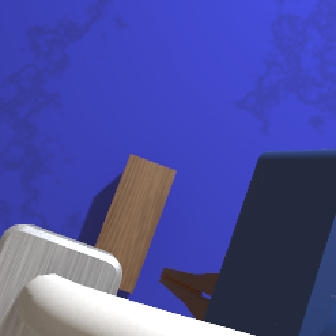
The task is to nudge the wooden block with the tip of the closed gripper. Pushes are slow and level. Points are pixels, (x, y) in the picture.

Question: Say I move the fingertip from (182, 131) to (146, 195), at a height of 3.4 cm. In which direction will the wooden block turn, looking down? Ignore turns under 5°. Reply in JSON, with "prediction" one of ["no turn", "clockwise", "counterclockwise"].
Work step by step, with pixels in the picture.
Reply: In the picture, it goes mostly down.
The center of mass is at (132, 223).
The push's line passes through the center of mass.
Pushing down, through the center of mass, slides it with almost no turn.
Answer: {"prediction": "no turn"}
